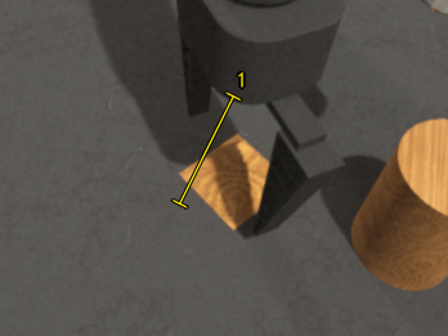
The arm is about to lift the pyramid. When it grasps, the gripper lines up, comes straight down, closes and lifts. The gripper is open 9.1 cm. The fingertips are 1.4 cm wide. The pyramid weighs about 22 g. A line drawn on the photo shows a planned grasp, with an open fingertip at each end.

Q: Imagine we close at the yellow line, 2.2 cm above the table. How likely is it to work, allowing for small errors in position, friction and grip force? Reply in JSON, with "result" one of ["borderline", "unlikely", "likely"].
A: {"result": "unlikely"}
